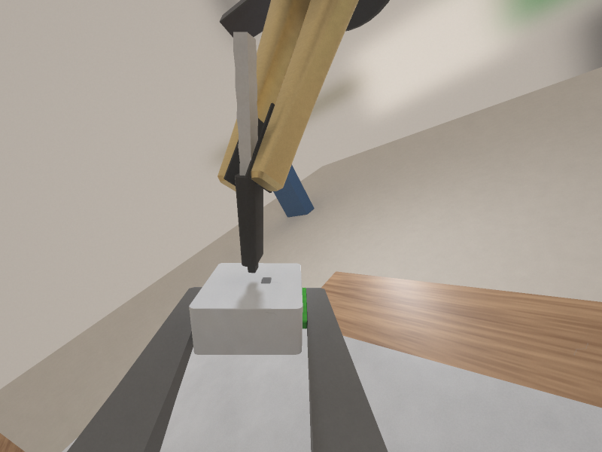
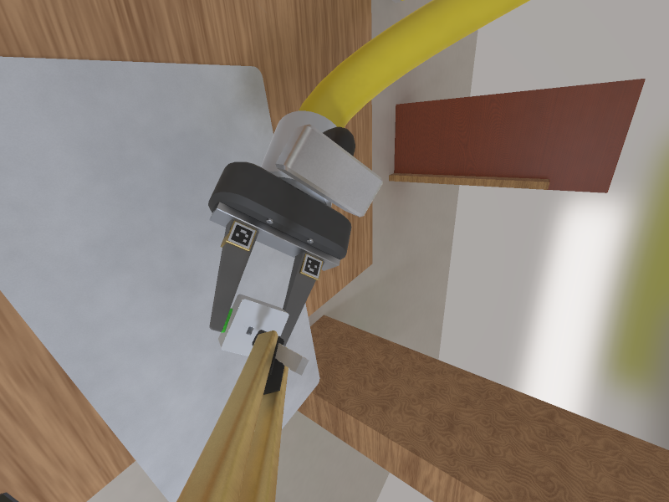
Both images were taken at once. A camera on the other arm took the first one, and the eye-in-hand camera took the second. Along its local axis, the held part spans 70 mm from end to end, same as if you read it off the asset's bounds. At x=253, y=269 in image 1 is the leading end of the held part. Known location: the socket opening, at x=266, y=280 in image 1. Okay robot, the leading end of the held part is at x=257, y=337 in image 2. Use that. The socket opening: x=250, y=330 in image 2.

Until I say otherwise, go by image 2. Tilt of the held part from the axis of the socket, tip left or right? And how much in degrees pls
Left, 2 degrees
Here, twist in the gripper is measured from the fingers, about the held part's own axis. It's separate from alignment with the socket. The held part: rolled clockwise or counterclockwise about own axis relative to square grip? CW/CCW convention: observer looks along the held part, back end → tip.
Counterclockwise
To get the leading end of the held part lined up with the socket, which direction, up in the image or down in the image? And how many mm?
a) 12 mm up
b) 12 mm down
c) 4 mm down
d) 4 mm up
d
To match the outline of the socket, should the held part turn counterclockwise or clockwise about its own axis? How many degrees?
Hard to tell from this view: somewhere between 18 degrees clockwise and 18 degrees counterclockwise. I'd look again from closer, or from another side.
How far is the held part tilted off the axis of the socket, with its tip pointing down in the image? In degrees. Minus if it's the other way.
8
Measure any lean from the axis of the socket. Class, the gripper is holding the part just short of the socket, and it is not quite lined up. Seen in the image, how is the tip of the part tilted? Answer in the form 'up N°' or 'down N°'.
down 8°
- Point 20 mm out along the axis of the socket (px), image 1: x=265, y=226
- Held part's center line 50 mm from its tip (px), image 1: x=247, y=120
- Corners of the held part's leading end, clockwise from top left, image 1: x=251, y=266, x=258, y=267, x=255, y=273, x=247, y=272
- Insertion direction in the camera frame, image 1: [-0.02, 0.96, 0.26]
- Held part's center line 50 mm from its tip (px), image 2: x=285, y=355
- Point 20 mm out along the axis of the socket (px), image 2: x=257, y=341
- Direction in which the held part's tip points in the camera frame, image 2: [-0.51, 0.09, 0.86]
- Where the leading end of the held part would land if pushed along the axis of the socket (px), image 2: x=255, y=335
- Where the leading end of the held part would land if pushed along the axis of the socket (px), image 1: x=253, y=277
